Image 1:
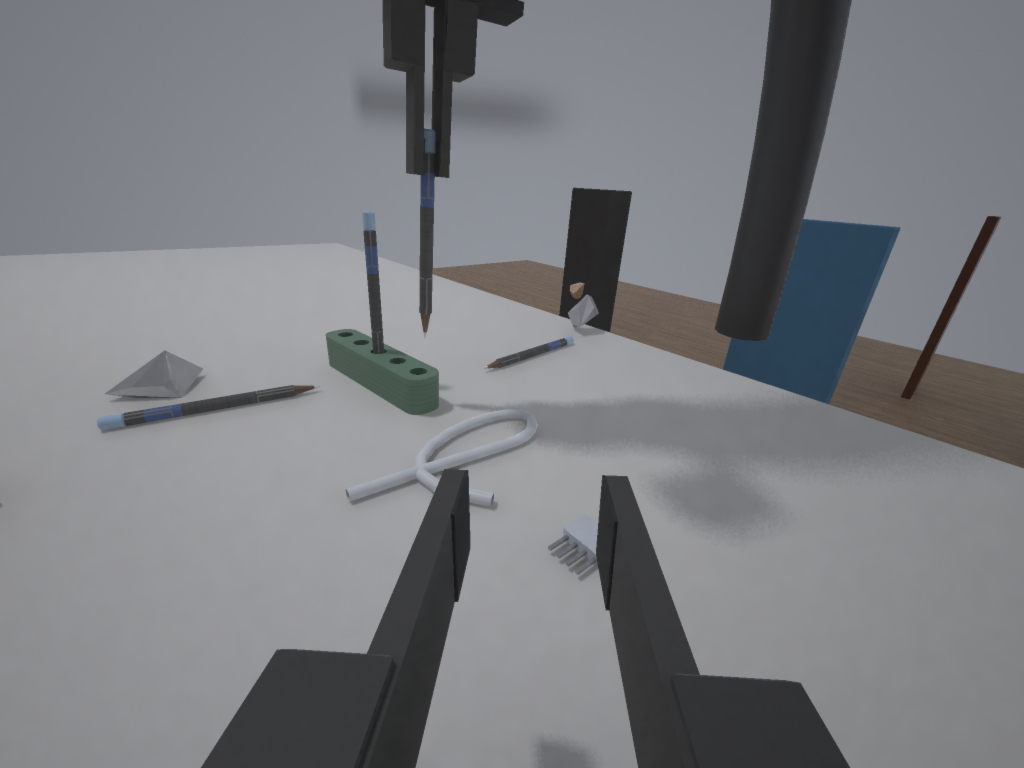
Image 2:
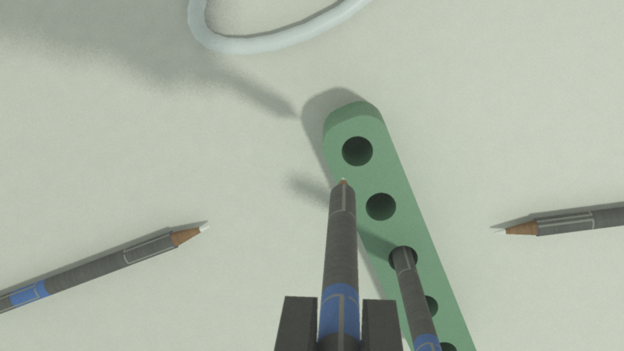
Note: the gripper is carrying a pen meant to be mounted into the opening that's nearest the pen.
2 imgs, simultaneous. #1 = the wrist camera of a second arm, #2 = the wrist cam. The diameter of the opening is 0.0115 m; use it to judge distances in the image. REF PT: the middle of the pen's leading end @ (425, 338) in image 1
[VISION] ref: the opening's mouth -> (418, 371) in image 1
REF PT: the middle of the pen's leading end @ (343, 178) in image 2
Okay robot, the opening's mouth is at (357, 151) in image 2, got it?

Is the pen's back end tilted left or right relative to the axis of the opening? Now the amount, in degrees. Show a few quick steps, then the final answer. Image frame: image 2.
Leading end at (343, 178)
50 mm back along its center line: (341, 241)
If it were straight, that would be at (349, 244)
The difference has a component of 6.9 px left
At about 4.01 px/mm, that's 6.9 / 4.01 = 1.7 mm
Its back end leans asin(1.7 / 50) = 2° that way, so its leading end points right
So: left, 2 deg
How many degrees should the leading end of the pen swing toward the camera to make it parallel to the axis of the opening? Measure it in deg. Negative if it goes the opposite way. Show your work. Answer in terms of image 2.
Leading end at (343, 178)
50 mm back along its center line: (341, 241)
If it were straight, that would be at (349, 244)
The difference has a component of 4.0 px toward the camera
At about 3.64 px/mm, that's 4.0 / 3.64 = 1.1 mm
Its back end leans asin(1.1 / 50) = 1° that way, so its leading end points away from the camera
So: 1
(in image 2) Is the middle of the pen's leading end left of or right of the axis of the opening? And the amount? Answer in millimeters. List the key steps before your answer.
Leading end at (343, 178), opening at (357, 151)
Gap along the axis ≈ 21.2 mm
Pushed straight in, it lands at (341, 159)
Its miss has a component of 16.7 px left
Scale that way ≈ 2.75 px/mm
Offset = 16.7 / 2.75 = 6.1 mm
So: left, 6.1 mm
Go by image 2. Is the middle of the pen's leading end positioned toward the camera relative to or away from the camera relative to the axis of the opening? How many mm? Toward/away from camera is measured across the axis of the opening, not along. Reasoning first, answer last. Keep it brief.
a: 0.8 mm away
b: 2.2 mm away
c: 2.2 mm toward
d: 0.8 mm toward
Image 2: leading end at (343, 178), opening at (357, 151)
Image 1: leading end at (425, 338), opening at (418, 371)
Let g be the gap along the axis, d the offset away from image 2's camera, and s the offset to the right in image 2
s ≈ -6.1 mm
In image 2 it looks 8.0 mm out along the axis: 0.29 g + 0.96 d + 0.05 s = 8.0
In image 1 it looks 21.2 mm out along the axis: 0.92 g + 0.37 d - 0.14 s = 21.2
Solving: g = 21.2 mm, d = 2.2 mm
So: b
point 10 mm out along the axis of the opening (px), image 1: (417, 356)
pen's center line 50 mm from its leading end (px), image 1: (426, 258)
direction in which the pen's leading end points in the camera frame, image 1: [-0.10, 0.90, 0.42]
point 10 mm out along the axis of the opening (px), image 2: (358, 159)
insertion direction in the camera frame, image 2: [0.03, -0.33, 0.94]
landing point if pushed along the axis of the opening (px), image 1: (425, 368)
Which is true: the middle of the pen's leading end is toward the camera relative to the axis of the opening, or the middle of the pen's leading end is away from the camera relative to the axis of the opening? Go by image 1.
away
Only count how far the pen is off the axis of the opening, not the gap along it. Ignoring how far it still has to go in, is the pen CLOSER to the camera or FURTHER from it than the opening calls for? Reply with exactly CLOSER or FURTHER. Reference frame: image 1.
FURTHER
